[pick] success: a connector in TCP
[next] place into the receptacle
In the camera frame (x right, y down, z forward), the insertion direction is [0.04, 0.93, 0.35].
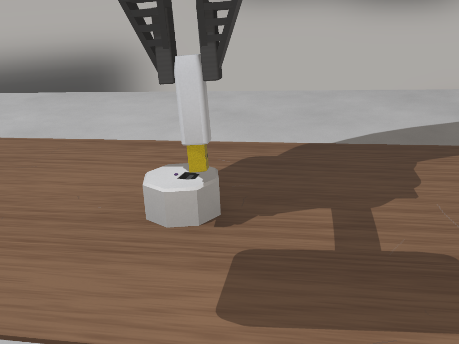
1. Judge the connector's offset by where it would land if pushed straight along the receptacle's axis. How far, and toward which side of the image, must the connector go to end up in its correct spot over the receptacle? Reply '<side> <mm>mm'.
left 4.7mm
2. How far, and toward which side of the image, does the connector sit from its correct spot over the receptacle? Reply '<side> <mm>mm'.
right 4.7mm
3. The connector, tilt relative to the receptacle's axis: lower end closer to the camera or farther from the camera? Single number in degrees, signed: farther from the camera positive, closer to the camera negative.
-7
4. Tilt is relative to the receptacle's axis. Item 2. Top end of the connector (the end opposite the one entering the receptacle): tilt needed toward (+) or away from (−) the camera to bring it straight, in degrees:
7°
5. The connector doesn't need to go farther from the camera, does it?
Yes, it does.
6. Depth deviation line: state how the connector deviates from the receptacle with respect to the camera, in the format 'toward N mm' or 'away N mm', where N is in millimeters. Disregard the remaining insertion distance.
toward 19.5 mm
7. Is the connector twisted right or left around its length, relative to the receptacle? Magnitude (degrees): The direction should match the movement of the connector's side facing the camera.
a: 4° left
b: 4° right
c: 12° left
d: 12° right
d
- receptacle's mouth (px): [189, 175]
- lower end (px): [199, 170]
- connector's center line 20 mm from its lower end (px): [195, 124]
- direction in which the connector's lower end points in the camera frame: [0.08, 0.97, 0.25]
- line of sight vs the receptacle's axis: 70°
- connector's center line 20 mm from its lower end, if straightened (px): [196, 125]
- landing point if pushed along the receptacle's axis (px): [200, 190]
